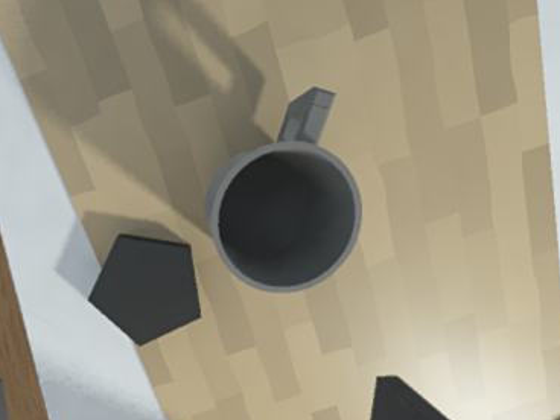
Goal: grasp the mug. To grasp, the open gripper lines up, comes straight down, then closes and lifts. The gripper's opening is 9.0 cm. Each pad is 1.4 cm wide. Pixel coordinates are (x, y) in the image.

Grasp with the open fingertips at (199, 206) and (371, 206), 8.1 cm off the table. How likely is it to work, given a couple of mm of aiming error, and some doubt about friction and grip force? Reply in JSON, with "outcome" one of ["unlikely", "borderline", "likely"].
{"outcome": "likely"}
